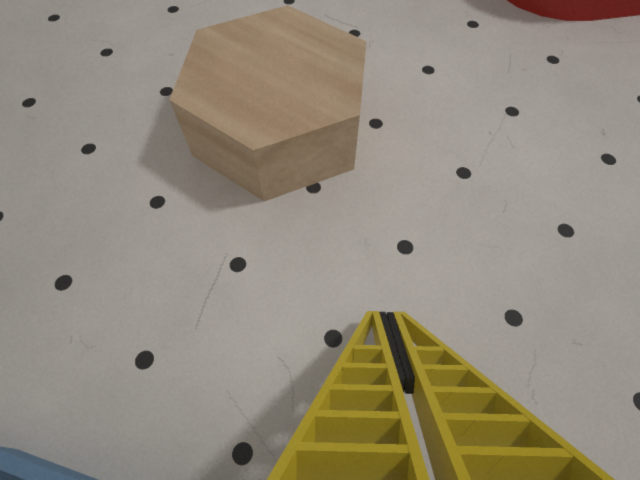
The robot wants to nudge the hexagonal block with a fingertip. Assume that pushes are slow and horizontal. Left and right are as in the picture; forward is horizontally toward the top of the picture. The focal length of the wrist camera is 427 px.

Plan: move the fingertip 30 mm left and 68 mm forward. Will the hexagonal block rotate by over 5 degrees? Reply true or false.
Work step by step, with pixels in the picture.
The push goes from (385, 318) to (294, 147).
In the picture, it goes mostly up.
The center of mass is at (276, 100). Projected to the push's height, it's at (278, 116).
The push's line passes through the center of mass.
Pushing up, through the center of mass, slides it with almost no turn.
Answer: false
